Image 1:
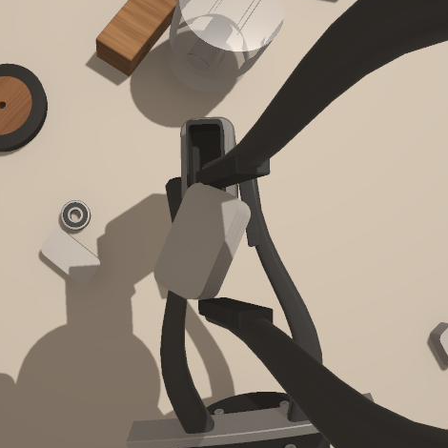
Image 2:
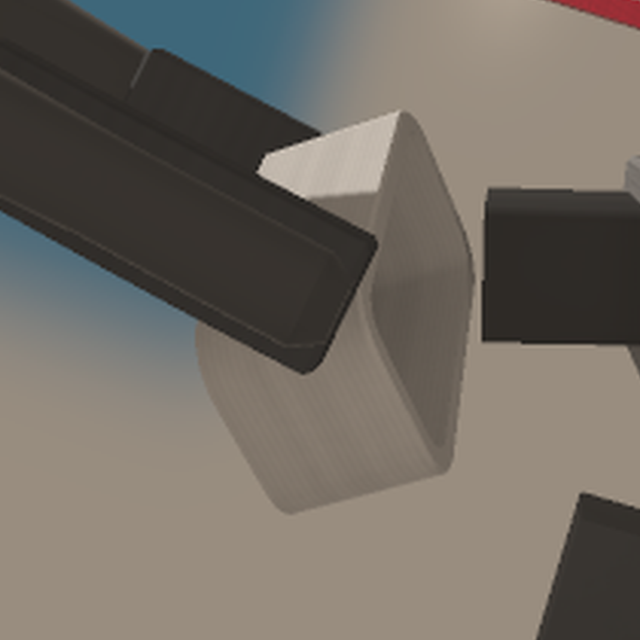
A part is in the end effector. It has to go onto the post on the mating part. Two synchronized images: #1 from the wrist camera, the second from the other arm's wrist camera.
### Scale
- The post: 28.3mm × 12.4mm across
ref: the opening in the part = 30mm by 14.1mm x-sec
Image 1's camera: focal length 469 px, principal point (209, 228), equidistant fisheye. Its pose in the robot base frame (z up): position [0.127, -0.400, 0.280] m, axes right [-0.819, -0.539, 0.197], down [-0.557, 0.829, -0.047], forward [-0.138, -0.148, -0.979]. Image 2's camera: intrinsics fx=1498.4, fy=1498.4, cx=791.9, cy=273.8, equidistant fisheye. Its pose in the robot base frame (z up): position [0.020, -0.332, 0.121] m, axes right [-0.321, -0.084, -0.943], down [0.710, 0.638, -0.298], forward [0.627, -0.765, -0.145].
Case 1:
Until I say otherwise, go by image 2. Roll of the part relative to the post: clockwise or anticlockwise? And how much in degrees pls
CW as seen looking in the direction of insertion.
Clockwise, 23.7°
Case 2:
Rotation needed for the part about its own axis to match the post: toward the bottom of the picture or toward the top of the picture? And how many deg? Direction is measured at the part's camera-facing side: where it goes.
Up, 23.7°
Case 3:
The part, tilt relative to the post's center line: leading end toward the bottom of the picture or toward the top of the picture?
Up
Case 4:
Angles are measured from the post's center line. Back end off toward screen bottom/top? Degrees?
Toward screen bottom, 17.2°
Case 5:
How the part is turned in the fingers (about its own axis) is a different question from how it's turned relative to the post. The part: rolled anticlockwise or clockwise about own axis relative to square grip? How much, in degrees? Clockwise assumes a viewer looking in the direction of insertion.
Clockwise, 23.0°
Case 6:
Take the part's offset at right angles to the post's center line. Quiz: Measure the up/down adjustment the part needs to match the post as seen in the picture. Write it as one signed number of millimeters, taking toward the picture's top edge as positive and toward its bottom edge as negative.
+1.8 mm
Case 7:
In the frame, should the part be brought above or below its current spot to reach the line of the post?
Above
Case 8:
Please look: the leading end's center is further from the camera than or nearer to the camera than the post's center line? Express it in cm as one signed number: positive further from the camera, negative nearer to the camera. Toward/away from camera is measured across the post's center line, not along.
-2.80
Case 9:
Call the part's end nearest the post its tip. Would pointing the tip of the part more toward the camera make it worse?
Yes
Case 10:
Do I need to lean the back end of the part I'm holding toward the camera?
Yes.
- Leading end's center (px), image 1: (211, 245)
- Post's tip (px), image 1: (204, 160)
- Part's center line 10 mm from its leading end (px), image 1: (198, 241)
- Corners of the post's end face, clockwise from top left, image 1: (185, 119), (222, 118), (224, 202), (187, 203)
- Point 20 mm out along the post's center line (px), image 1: (199, 152)
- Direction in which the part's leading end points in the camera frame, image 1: [0.39, 0.15, 0.91]
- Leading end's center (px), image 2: (425, 278)
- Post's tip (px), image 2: (484, 258)
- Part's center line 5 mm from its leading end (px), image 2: (368, 295)
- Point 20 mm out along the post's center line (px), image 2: (283, 253)
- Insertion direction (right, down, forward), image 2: [0.98, 0.02, 0.19]
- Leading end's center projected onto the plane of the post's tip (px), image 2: (479, 279)
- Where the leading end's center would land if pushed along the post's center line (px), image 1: (211, 244)
